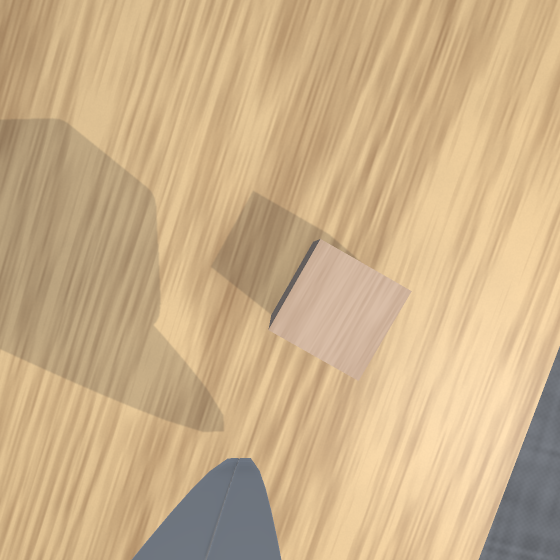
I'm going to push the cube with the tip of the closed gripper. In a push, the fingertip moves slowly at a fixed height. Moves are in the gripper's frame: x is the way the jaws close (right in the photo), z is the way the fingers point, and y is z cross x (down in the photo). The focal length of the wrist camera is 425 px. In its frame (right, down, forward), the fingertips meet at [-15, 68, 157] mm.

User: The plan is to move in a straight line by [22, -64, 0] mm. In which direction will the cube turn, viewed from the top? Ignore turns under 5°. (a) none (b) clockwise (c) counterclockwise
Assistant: b

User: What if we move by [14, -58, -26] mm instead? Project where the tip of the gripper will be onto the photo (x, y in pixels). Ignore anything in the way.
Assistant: [272, 318]

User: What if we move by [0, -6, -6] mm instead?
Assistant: [237, 457]

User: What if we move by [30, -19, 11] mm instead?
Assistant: [318, 402]

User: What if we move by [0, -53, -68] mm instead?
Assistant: [198, 376]

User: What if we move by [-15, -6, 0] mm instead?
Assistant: [198, 450]
